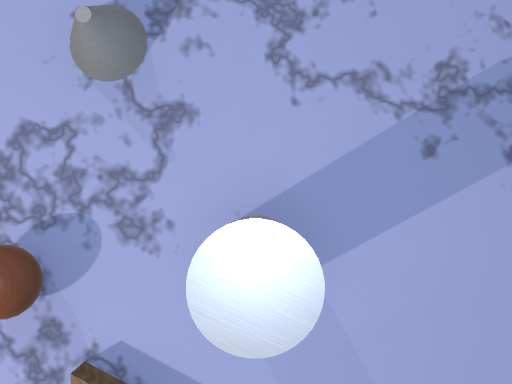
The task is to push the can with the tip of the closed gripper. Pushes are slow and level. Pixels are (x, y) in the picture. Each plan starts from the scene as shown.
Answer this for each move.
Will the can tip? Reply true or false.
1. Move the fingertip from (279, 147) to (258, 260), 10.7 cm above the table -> true
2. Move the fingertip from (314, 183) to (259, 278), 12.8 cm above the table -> true
